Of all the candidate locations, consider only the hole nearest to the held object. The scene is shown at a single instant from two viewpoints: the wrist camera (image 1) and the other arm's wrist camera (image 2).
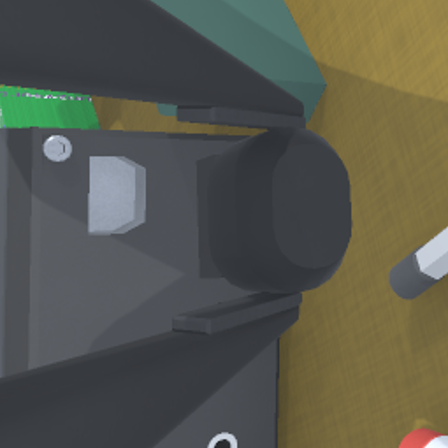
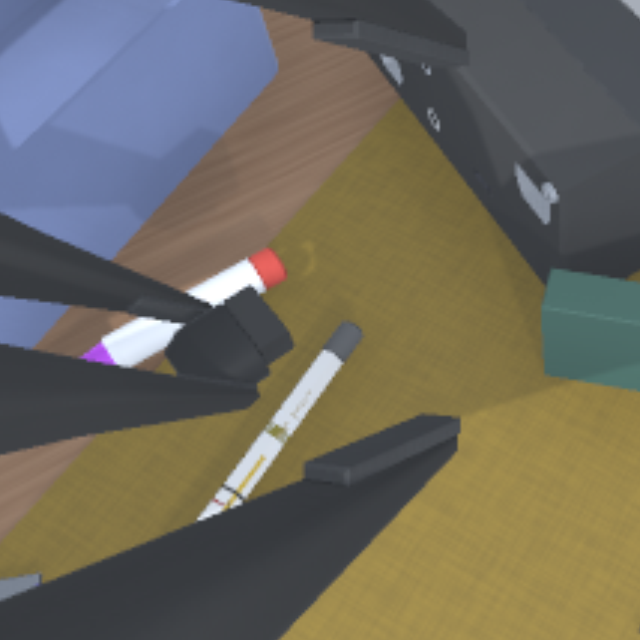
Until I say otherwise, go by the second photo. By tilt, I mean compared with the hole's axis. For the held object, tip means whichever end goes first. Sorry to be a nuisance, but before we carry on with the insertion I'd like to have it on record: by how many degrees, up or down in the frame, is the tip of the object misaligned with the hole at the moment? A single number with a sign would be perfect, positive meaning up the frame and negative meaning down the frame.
+6°
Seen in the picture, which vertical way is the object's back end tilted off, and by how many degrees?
Down, 6°
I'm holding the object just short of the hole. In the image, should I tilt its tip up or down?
Down
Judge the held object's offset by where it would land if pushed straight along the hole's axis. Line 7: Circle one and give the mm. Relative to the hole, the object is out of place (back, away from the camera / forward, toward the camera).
Forward, toward the camera, 3.8 mm
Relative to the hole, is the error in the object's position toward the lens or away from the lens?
Toward the lens
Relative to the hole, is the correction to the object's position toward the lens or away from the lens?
Away from the lens
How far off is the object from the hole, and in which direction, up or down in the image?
2.7 mm up
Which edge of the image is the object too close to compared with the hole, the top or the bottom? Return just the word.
top
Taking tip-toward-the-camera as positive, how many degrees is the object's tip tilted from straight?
-5 degrees
